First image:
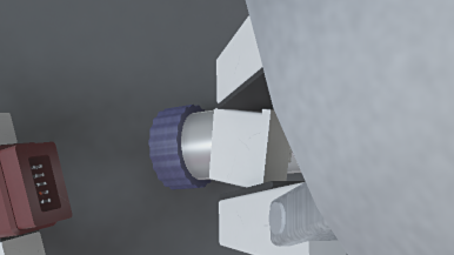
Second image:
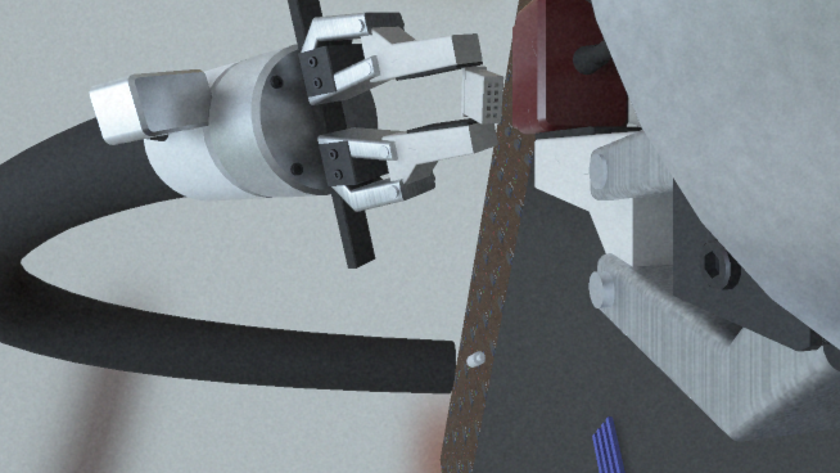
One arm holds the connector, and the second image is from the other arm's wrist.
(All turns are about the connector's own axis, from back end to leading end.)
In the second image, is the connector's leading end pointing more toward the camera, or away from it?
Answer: toward
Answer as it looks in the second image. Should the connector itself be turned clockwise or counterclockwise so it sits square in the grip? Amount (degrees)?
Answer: 8° counterclockwise
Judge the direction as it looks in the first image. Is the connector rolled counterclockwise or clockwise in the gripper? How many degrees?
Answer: 8° counterclockwise
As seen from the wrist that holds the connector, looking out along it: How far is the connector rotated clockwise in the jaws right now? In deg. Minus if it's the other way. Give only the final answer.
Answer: -8
